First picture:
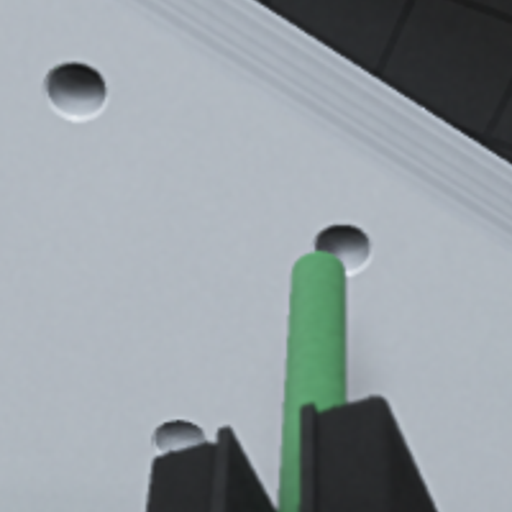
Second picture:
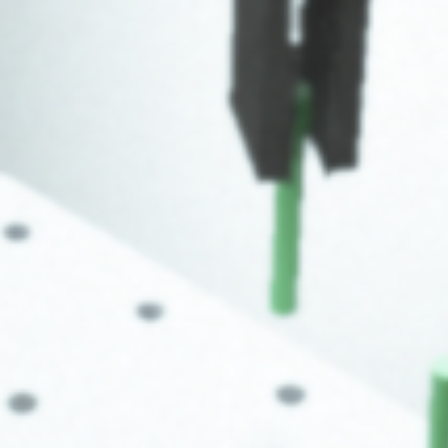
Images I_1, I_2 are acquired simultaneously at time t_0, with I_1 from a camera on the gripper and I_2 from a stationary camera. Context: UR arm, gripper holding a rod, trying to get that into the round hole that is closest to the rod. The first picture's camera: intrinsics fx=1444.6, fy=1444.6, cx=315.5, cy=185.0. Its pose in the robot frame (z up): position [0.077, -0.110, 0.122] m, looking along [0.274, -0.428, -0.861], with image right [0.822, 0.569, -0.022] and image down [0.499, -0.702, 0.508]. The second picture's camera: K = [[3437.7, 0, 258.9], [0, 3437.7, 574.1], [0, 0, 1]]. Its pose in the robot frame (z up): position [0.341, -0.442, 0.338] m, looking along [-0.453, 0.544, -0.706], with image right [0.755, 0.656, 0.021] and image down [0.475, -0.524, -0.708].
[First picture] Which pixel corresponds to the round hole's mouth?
[342, 250]
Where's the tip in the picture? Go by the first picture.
[318, 275]
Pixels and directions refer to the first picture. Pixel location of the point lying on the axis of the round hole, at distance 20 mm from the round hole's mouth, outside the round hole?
[341, 398]
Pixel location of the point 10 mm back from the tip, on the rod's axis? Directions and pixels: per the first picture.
[316, 346]
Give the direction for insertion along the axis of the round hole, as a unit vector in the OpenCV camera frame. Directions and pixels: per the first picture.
[0.02, -0.51, 0.86]
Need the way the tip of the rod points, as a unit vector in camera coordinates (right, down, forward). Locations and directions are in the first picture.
[0.01, -0.45, 0.89]
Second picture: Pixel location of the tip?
[283, 308]
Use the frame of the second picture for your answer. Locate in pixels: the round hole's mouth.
[290, 394]
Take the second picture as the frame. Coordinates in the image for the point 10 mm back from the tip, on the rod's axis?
[286, 249]
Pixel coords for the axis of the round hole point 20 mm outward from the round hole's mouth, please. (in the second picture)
[294, 284]
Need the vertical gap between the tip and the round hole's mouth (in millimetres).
11.3
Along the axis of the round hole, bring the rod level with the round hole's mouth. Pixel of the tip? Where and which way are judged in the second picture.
[281, 369]
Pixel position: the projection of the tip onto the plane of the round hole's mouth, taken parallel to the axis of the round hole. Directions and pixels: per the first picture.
[321, 200]
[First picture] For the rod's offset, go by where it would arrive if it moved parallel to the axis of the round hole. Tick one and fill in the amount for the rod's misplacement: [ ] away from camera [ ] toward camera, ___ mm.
Toward camera, 5.0 mm
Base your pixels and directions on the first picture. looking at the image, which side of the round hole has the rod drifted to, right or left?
left
